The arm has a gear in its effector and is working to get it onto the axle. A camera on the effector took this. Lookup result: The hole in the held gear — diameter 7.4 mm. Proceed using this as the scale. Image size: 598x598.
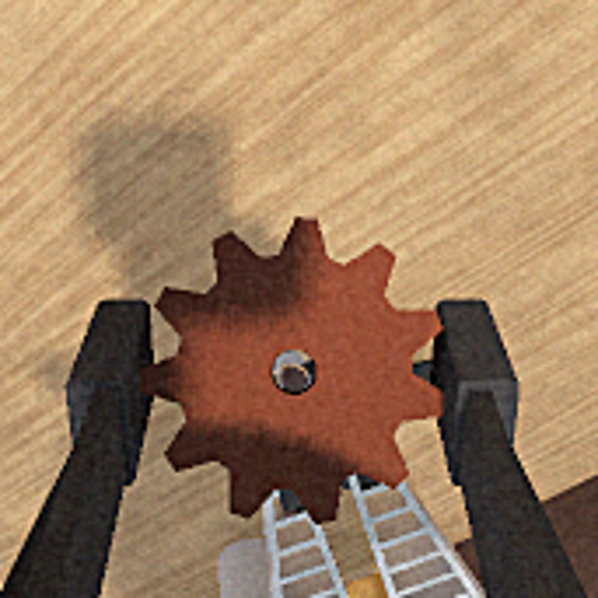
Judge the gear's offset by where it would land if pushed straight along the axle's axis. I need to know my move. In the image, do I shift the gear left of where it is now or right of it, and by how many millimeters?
Right of it, 1.1 mm
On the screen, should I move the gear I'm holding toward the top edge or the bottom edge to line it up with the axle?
bottom
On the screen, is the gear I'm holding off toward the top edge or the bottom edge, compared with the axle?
top
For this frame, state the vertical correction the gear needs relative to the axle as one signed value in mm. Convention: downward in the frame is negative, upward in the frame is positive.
-2.3 mm
